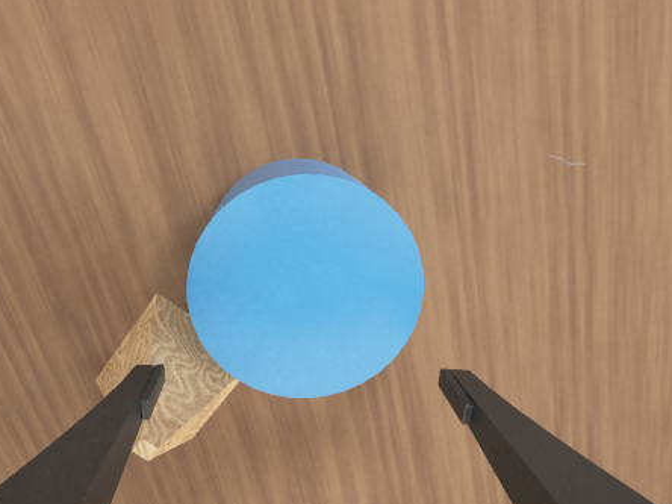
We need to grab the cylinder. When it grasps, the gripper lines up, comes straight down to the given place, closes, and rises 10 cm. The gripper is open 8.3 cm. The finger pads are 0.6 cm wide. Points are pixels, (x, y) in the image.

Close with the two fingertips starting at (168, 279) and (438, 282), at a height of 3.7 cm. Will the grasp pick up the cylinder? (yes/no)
yes
